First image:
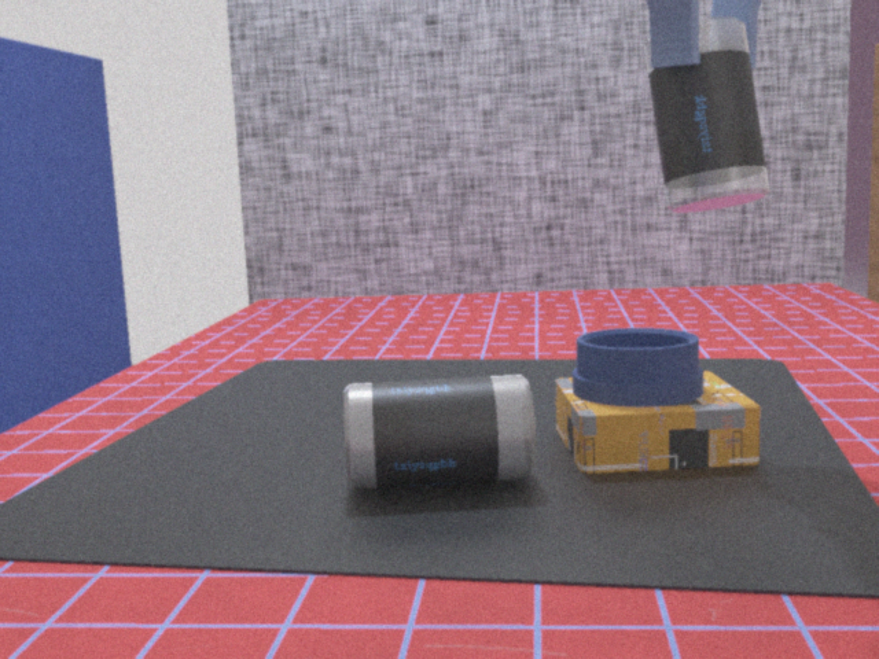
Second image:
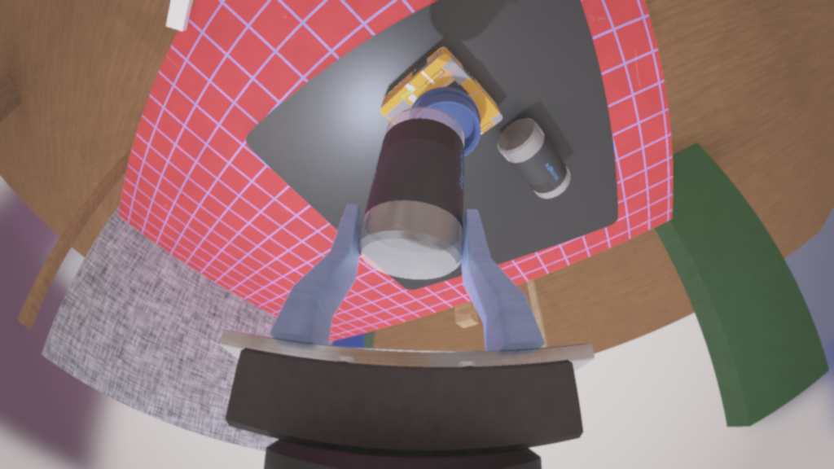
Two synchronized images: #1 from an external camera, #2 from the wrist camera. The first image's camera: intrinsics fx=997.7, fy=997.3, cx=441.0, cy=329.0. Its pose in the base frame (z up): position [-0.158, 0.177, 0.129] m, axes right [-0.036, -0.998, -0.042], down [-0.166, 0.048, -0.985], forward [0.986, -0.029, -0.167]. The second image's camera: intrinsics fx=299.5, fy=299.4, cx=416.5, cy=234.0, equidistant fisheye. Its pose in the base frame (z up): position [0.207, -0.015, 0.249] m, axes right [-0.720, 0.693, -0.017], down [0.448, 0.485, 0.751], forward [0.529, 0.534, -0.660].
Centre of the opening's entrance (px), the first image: [636, 337]
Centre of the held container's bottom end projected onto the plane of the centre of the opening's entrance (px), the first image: [717, 337]
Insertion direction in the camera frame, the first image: [0.04, 0.99, 0.17]
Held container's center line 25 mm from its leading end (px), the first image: [709, 145]
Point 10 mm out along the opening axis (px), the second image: [447, 139]
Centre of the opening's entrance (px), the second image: [446, 133]
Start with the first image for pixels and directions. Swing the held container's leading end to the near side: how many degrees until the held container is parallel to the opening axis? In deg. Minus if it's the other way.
-10
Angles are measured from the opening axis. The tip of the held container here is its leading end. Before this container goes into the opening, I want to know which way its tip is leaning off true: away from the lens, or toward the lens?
Toward the lens
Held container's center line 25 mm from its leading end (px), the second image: [420, 169]
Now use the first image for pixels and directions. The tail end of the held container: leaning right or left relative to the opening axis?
Left
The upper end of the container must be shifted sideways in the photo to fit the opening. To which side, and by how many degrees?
Right, 8°
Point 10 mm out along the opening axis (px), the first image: [636, 315]
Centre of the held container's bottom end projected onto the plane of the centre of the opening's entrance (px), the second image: [424, 96]
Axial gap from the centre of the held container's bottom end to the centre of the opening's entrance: 58 mm
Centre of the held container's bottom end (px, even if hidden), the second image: [425, 136]
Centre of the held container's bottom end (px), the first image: [718, 203]
